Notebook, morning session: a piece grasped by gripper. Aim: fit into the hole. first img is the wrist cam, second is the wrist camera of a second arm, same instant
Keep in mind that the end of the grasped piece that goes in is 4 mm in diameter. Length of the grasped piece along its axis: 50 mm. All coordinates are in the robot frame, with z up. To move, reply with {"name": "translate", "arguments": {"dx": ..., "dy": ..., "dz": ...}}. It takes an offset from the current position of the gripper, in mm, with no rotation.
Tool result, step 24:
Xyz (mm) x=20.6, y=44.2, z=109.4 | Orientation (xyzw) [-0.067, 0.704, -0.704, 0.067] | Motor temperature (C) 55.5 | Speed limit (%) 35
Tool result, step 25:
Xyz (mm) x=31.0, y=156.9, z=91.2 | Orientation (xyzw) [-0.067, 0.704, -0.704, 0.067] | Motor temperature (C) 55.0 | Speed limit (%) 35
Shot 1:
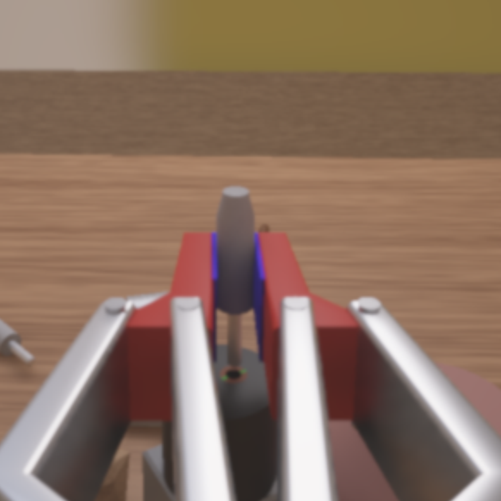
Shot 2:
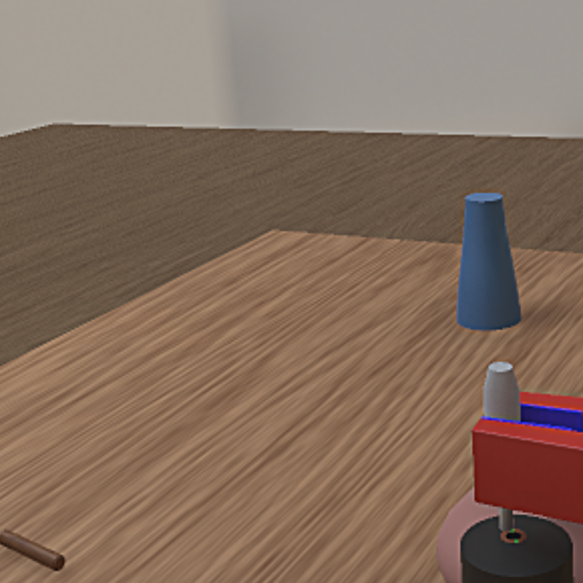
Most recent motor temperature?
55.0 C
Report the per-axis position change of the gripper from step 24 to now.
x=10.4, y=112.7, z=-18.2
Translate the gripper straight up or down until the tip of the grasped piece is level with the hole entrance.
{"name": "translate", "arguments": {"dx": 0.0, "dy": 0.0, "dz": -1.6}}
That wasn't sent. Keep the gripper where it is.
{"name": "translate", "arguments": {"dx": 0.0, "dy": 0.0, "dz": 0.0}}
